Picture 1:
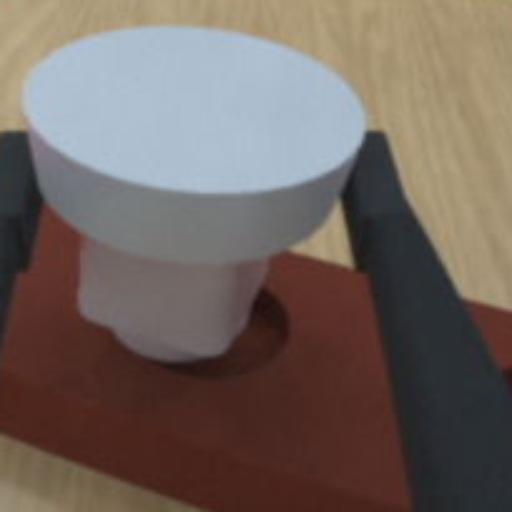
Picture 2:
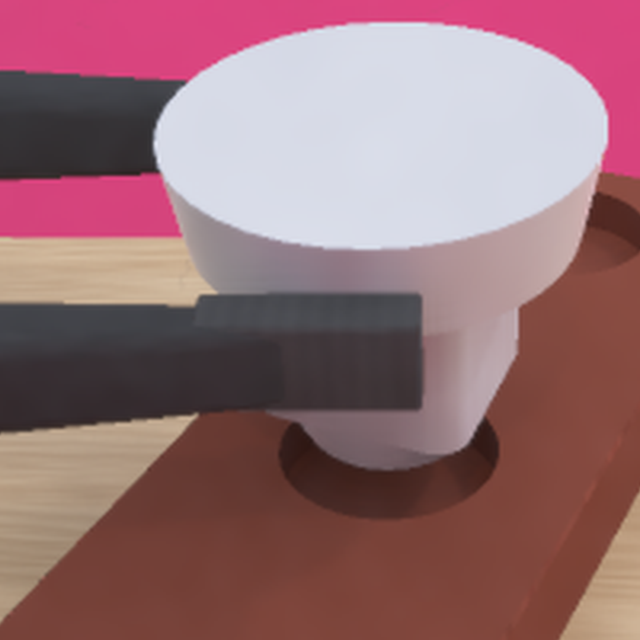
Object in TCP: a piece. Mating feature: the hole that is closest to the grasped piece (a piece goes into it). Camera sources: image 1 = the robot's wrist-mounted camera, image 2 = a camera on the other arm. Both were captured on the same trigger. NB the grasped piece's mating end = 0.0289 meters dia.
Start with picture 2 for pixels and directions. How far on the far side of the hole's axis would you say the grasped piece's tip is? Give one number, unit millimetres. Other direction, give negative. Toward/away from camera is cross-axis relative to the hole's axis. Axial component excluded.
7
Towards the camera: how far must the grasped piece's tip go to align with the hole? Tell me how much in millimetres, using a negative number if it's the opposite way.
7
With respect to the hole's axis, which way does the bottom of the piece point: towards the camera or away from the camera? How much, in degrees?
away, 4°
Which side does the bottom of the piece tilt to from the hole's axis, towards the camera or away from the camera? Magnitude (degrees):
away, 4°
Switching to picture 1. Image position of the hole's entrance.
[209, 322]
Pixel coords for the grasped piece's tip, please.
[172, 318]
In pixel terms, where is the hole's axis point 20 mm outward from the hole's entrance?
[213, 240]
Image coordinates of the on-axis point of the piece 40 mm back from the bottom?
[190, 141]
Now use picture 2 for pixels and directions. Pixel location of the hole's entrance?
[388, 448]
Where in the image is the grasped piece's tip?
[389, 412]
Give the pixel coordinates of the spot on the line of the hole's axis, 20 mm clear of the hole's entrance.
[384, 331]
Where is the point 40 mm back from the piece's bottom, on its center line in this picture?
[381, 179]
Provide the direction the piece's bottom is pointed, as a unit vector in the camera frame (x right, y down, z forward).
[0.06, 0.80, 0.60]
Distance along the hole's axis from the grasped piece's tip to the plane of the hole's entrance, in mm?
1 mm
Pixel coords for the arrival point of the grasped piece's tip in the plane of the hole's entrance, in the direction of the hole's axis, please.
[390, 418]
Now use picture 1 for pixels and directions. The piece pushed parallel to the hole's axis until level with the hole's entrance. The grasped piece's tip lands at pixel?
[172, 321]
